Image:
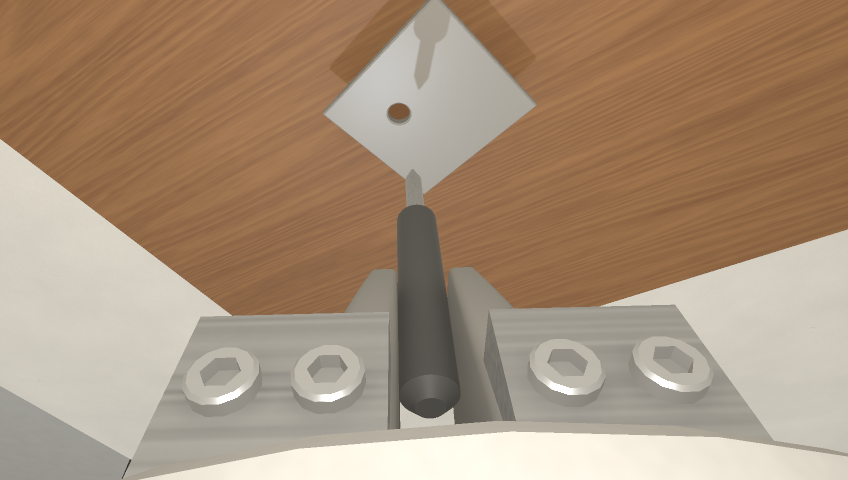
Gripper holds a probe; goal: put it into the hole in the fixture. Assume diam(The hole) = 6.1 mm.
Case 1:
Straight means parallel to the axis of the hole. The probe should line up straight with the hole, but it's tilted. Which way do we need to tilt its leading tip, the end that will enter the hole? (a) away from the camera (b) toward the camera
b
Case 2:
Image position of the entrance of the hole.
[398, 114]
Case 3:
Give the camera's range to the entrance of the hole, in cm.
14.0 cm
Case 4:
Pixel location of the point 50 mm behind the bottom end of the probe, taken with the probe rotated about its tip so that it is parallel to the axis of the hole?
[412, 338]
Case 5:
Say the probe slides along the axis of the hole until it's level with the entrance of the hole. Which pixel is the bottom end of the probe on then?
[412, 123]
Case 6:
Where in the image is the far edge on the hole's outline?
[398, 124]
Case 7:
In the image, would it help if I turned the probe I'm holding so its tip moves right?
Yes
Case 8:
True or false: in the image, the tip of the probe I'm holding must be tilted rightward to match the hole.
True
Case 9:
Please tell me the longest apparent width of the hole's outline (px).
22 px
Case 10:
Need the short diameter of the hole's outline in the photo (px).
20 px
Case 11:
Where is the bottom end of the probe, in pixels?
[412, 170]
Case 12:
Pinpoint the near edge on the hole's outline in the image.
[399, 104]
